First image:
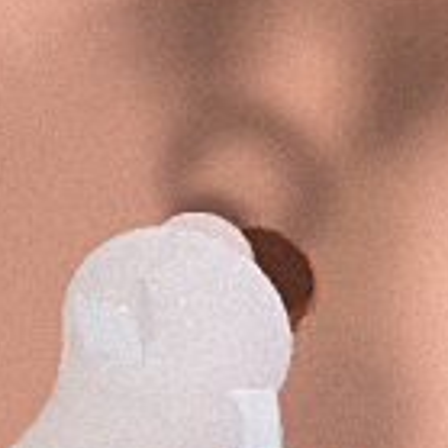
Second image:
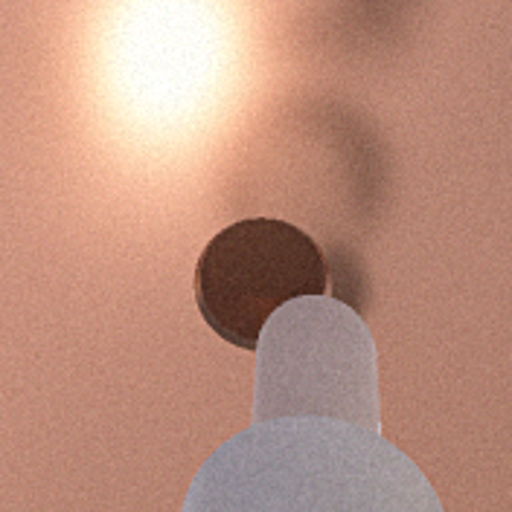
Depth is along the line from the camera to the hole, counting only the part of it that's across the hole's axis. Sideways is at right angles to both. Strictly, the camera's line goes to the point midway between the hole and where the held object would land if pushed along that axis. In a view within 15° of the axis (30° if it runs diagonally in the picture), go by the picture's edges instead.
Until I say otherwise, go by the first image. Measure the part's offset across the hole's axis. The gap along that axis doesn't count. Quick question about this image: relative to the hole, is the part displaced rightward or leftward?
It's displaced leftward.
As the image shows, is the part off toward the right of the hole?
No
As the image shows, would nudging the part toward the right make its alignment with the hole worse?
No
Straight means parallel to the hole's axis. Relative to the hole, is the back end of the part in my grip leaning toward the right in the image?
Yes
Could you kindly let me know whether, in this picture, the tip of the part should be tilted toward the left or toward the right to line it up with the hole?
The tip should be tilted toward the right.
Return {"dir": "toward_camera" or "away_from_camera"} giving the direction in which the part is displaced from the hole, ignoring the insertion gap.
{"dir": "toward_camera"}
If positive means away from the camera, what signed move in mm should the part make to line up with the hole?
+1.2 mm
